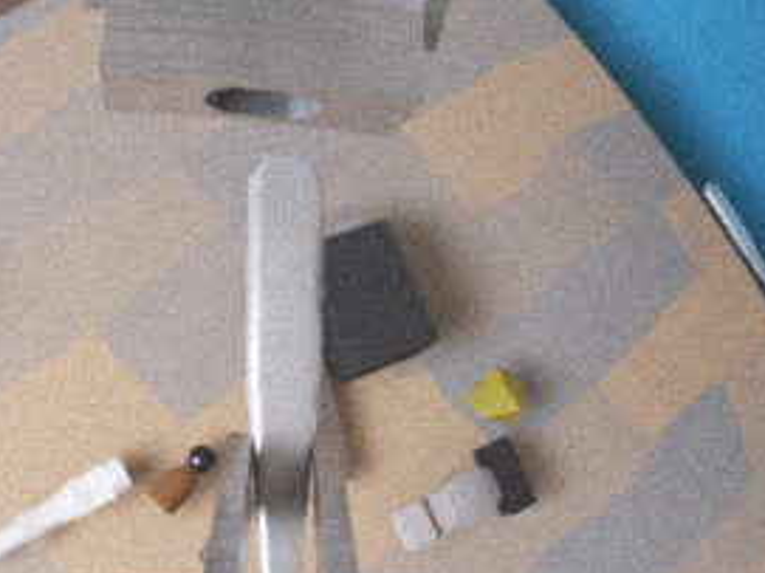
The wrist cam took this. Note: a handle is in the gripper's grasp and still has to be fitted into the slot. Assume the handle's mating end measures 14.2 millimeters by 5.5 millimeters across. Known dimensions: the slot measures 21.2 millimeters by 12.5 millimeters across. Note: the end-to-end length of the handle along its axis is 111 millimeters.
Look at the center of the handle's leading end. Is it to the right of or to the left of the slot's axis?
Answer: Right

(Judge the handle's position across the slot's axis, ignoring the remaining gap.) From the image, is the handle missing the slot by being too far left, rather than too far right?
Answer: No

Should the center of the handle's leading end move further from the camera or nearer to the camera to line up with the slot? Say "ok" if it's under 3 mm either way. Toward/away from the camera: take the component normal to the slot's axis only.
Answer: Nearer

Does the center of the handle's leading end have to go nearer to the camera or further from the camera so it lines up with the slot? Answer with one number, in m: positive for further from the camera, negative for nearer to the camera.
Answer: -0.0058

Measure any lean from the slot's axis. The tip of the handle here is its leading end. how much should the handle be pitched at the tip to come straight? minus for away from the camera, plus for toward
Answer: -2°

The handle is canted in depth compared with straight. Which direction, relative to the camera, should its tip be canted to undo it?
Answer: Away from the camera

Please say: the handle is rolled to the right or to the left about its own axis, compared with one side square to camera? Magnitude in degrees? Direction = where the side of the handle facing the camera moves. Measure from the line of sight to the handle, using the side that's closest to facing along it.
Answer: 10° right

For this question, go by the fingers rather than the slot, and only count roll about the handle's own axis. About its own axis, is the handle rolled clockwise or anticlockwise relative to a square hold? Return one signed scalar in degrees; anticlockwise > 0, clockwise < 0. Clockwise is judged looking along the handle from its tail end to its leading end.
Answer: -10

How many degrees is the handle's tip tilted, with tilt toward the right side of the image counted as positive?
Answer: -2°

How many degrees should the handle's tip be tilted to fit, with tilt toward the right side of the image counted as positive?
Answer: 2°

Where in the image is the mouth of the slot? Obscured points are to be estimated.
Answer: (261, 103)

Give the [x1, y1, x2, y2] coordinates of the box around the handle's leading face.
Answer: [264, 154, 309, 161]

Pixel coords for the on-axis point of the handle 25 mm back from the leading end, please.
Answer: (284, 285)

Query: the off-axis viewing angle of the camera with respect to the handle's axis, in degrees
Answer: 72

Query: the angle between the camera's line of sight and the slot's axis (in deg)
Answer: 67

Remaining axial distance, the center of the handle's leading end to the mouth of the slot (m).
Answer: 0.0088 m

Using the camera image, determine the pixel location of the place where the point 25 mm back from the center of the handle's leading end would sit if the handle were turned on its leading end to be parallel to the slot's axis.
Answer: (281, 284)

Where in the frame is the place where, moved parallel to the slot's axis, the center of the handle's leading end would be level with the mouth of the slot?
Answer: (288, 116)
